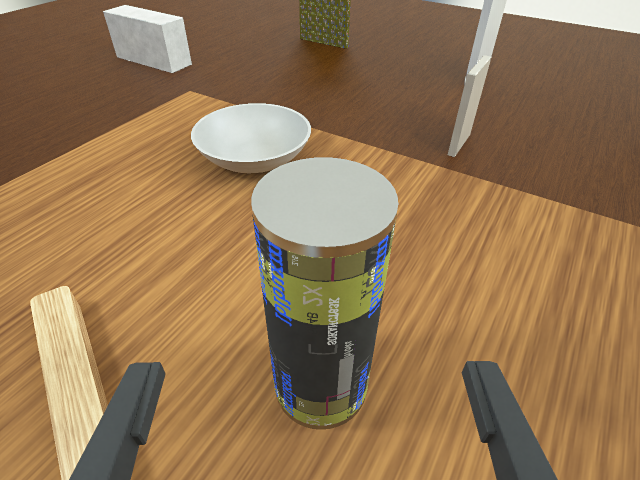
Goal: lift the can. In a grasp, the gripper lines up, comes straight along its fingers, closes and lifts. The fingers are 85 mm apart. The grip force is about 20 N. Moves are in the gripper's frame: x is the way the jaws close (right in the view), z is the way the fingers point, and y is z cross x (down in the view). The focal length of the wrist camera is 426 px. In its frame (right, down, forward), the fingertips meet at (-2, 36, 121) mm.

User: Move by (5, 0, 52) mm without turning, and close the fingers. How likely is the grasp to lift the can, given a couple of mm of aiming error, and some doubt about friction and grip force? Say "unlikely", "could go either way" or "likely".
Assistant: likely
